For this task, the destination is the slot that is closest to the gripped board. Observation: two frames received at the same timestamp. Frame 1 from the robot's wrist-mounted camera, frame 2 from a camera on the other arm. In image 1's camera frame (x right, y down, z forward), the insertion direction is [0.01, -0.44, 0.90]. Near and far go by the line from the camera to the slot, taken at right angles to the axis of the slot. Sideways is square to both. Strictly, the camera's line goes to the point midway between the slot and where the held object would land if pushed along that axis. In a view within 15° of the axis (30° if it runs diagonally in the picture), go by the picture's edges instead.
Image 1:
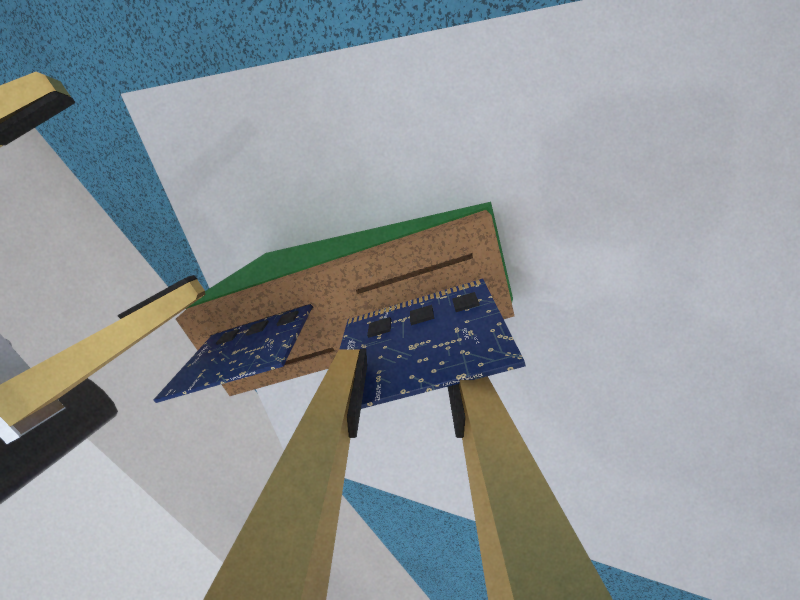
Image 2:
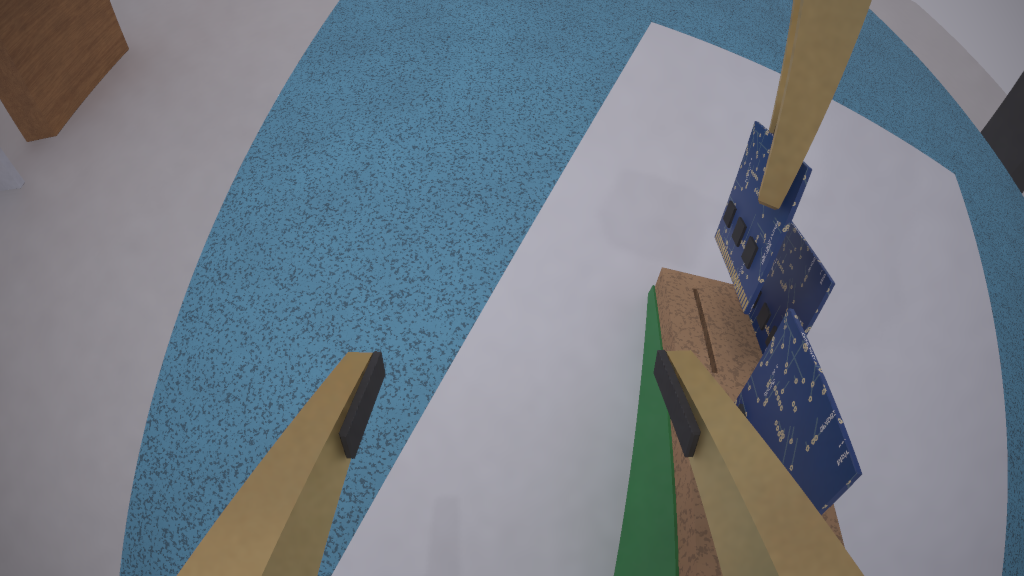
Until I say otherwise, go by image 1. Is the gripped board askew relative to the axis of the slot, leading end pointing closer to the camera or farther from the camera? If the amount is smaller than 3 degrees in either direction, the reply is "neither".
neither
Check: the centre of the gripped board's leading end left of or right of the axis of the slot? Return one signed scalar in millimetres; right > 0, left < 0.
0
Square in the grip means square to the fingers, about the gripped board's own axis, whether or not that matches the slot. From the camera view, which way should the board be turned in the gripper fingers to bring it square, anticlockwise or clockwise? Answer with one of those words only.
clockwise
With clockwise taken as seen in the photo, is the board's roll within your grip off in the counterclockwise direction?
Yes
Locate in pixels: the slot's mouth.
(413, 274)
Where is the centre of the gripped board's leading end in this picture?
(414, 301)
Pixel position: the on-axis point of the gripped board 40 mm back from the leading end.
(418, 372)
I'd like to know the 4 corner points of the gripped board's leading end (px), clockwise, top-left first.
(349, 318), (481, 278), (482, 282), (351, 322)
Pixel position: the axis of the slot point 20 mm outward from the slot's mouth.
(414, 296)
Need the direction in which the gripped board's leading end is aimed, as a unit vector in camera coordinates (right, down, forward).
[0.01, -0.44, 0.90]
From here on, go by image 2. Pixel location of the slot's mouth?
(704, 325)
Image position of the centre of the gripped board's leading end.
(729, 271)
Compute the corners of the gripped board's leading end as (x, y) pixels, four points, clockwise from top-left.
(714, 238), (718, 239), (748, 314), (743, 313)
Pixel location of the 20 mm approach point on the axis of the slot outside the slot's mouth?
(725, 280)
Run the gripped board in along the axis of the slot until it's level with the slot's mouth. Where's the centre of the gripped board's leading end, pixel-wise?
(705, 325)
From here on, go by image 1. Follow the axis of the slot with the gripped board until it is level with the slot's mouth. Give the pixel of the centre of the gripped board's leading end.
(412, 275)
